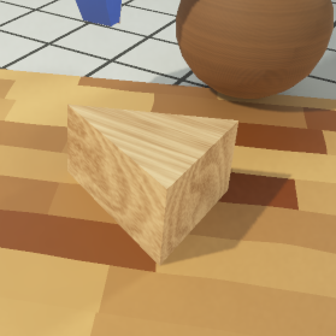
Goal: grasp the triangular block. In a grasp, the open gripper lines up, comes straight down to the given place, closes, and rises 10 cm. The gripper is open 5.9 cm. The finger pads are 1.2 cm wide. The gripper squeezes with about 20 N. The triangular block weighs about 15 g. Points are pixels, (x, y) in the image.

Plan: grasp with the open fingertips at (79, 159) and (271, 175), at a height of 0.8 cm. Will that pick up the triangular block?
No
